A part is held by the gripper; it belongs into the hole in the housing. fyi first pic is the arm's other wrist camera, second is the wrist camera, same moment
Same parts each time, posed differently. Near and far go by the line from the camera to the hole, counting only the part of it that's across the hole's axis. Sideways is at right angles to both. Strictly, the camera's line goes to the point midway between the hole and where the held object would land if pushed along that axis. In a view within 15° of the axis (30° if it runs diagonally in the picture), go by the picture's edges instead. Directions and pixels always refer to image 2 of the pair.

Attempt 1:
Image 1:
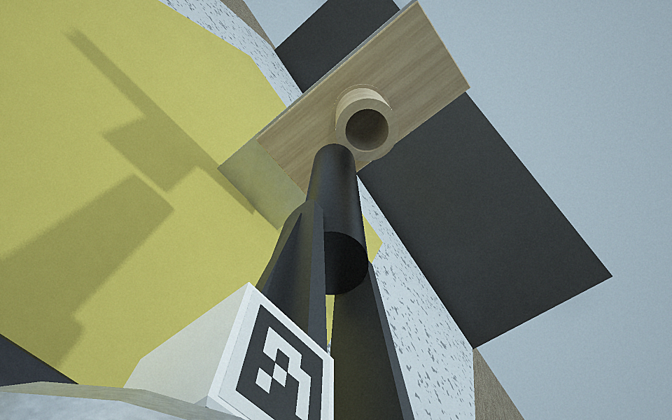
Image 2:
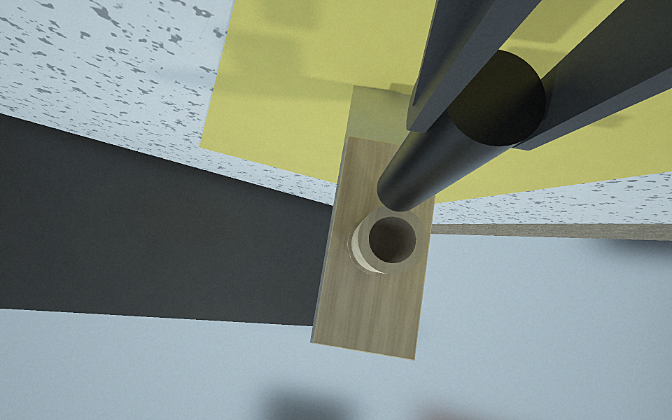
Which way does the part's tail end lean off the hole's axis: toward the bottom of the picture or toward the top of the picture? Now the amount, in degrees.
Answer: 0°

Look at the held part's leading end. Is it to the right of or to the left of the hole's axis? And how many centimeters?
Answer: 0.2 cm right

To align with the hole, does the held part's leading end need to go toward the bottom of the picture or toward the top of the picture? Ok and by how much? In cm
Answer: 2.2 cm down
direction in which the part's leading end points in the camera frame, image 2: [-0.03, 0.15, 0.99]

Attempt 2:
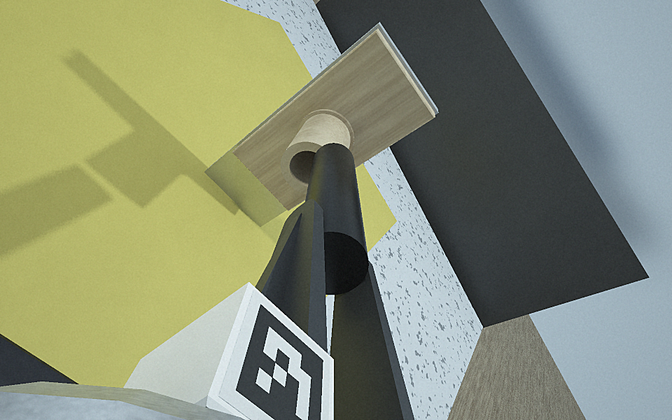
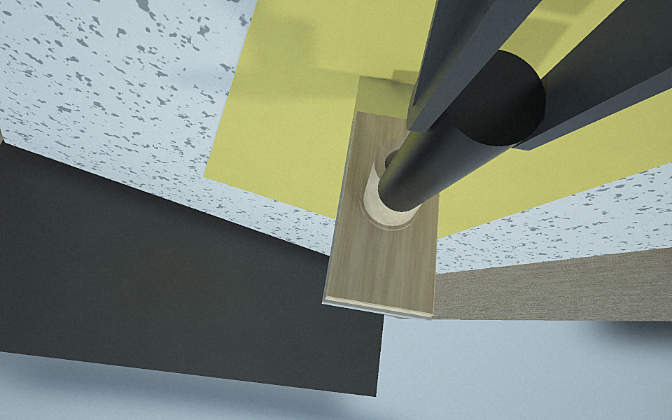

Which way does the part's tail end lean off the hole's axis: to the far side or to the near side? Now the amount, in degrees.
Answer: 13° to the near side

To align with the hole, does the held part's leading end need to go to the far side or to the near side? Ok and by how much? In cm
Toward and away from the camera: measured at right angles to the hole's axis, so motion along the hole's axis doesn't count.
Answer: 1.6 cm to the far side
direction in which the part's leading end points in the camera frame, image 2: [-0.03, 0.15, 0.99]

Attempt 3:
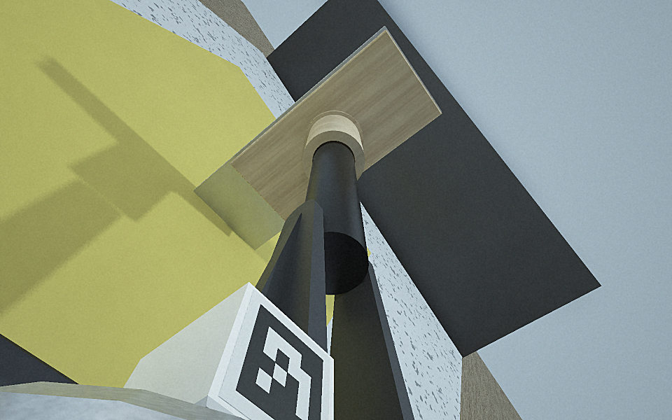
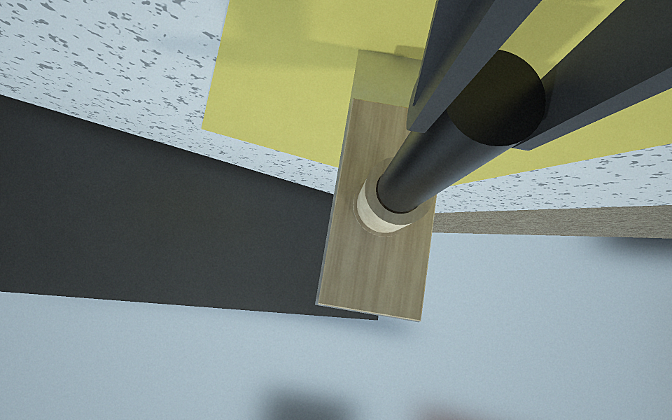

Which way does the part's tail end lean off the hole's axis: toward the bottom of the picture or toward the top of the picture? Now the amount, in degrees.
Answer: 0°

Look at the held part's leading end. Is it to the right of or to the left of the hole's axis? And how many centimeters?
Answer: 0.0 cm

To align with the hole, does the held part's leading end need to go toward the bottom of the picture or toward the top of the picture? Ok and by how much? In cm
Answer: 0.0 cm
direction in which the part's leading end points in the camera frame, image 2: [-0.03, 0.15, 0.99]

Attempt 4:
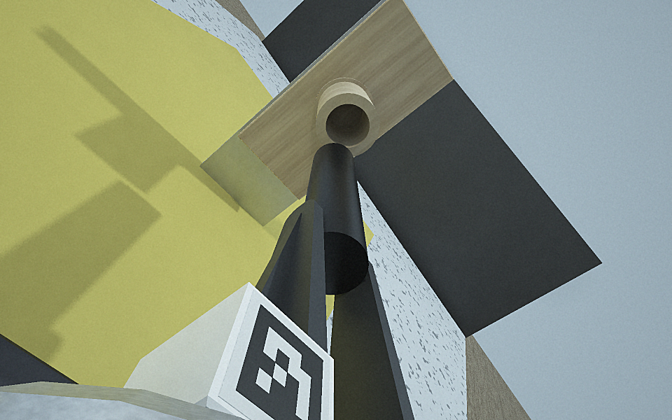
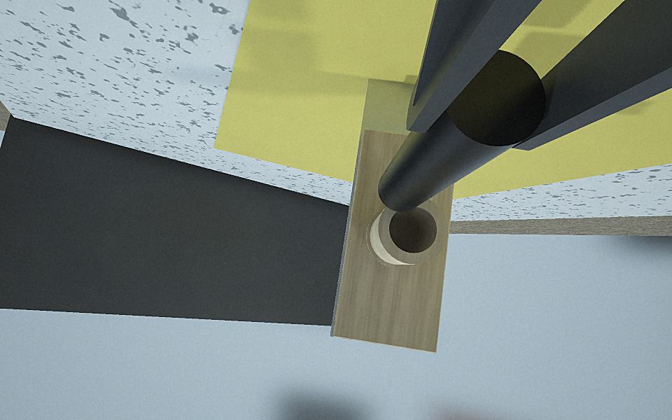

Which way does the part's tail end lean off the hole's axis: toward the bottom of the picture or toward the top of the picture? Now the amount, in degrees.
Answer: 0°

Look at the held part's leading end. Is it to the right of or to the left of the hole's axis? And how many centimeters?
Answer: 0.6 cm left

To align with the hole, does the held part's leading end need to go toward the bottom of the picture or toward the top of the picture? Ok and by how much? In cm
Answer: 1.7 cm down
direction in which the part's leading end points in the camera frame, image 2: [-0.03, 0.15, 0.99]
